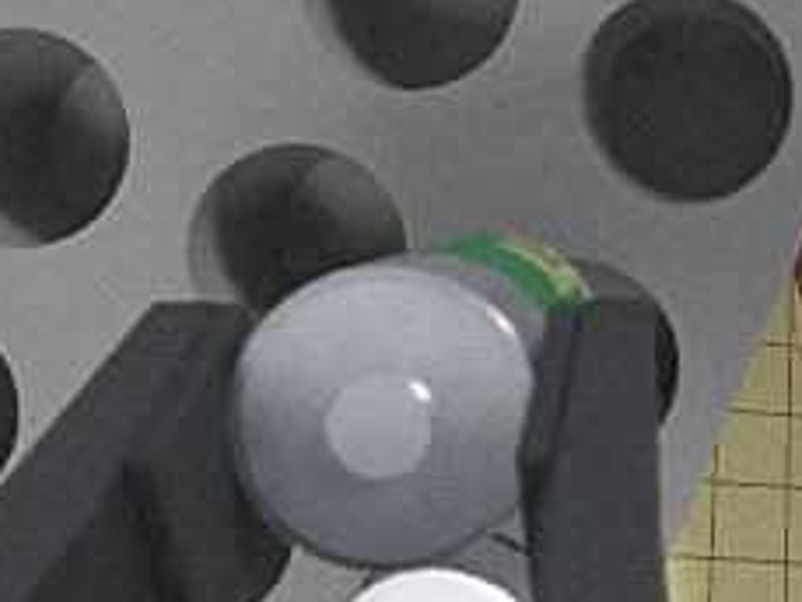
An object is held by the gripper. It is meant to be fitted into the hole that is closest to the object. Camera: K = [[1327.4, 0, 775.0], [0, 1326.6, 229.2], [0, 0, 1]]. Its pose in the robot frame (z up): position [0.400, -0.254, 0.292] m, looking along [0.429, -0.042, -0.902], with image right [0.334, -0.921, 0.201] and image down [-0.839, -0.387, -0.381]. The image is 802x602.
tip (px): (495, 341)
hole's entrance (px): (571, 366)
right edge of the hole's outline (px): (679, 366)
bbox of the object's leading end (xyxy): [386, 233, 603, 447]
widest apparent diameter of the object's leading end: 217 px
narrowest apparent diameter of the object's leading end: 213 px
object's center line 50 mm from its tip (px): (383, 422)
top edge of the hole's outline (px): (570, 258)
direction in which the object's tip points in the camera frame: [-0.03, -0.05, 1.00]
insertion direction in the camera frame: [-0.03, -0.05, 1.00]

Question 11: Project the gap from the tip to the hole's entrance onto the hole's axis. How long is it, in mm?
Hard to tell from nearly end-on: roughly 0 to 15 mm. A look from the side would settle it.
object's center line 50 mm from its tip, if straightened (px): (382, 420)
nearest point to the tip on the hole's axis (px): (562, 377)
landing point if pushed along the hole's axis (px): (507, 332)

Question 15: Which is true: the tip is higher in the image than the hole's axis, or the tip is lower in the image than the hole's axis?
higher

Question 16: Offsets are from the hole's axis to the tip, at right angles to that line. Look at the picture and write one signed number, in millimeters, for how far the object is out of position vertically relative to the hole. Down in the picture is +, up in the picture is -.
-4.4 mm

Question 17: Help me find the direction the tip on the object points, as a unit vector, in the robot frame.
[0.46, 0.00, -0.89]

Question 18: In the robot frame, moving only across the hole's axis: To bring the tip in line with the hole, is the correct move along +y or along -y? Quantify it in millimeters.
-y, 9.1 mm

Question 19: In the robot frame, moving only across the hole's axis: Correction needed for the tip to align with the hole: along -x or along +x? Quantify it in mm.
-x, 0.9 mm

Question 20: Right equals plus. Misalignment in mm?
-8.0 mm

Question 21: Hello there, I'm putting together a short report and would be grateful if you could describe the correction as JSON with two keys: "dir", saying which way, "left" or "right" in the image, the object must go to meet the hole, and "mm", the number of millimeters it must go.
{"dir": "right", "mm": 8.0}

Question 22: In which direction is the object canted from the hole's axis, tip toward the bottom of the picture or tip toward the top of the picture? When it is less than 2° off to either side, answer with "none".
none
